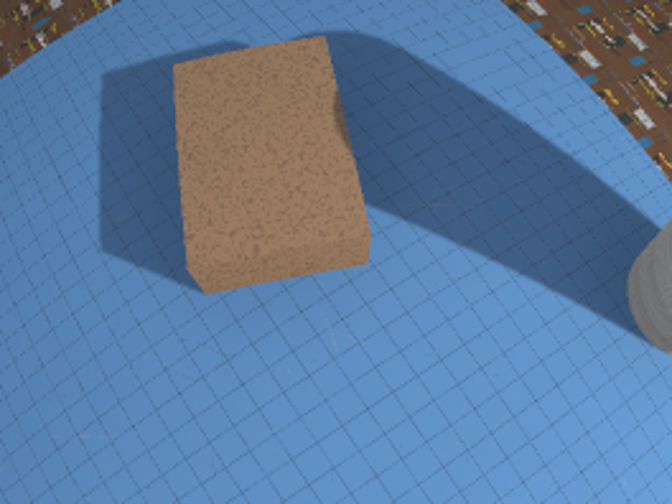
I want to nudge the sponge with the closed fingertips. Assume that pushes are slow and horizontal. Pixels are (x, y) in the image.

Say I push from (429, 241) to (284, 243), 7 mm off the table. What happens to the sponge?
It slides, and turns clockwise by about 25° (seen from above).
